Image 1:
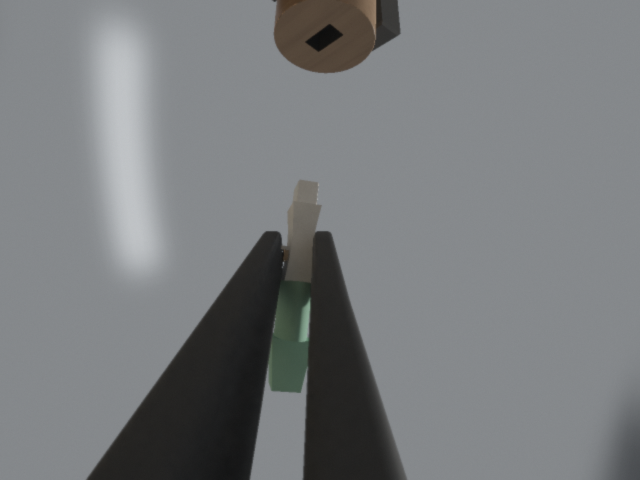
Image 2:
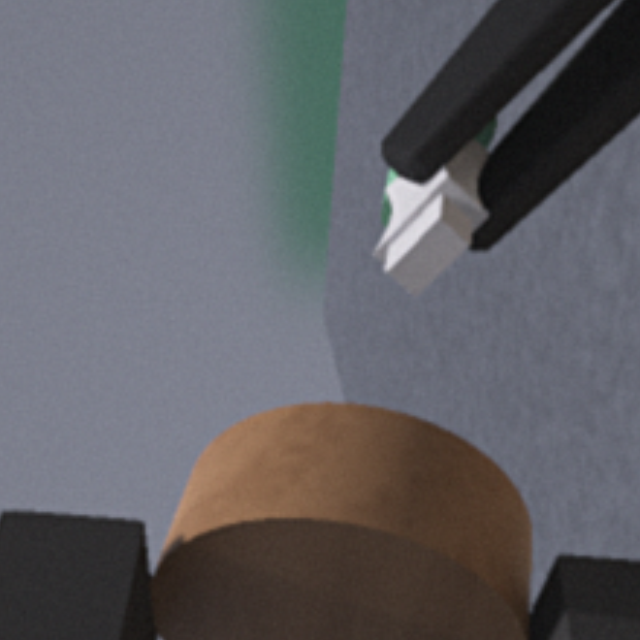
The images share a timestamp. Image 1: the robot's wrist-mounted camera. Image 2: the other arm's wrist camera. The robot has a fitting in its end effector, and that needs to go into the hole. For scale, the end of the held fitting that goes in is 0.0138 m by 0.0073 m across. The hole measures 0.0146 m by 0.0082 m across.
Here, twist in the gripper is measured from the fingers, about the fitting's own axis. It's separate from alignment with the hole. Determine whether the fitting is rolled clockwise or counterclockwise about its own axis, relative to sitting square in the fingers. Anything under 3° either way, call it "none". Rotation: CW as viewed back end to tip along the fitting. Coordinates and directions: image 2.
Clockwise

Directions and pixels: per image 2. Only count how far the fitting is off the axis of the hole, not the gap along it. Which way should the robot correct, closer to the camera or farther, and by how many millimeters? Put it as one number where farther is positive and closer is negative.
-4 mm

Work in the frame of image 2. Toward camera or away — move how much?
4 mm toward the camera.

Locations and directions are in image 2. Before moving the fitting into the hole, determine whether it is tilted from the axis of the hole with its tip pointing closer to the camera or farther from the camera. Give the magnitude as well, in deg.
Closer, 6°

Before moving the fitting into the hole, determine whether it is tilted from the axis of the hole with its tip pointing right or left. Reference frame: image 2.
Right

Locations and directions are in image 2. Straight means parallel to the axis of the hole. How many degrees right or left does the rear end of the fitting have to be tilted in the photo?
2° right.

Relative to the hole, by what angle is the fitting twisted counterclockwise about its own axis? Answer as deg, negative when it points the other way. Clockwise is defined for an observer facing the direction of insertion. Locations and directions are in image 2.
+33
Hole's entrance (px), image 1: x=323, y=38
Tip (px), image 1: x=306, y=185
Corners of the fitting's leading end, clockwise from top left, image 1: x=299, y=179, x=318, y=182, x=312, y=191, x=294, y=188
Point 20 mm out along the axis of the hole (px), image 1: x=321, y=81
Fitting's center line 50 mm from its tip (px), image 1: x=291, y=321
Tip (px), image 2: x=427, y=258
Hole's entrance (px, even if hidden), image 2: x=365, y=529
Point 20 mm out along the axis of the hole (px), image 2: x=387, y=415
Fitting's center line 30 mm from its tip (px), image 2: x=435, y=185
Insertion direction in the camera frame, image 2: [-0.16, 0.76, -0.63]
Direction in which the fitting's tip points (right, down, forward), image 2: [-0.11, 0.69, -0.72]
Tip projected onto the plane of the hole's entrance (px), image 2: x=372, y=550
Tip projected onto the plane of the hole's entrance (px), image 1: x=314, y=41
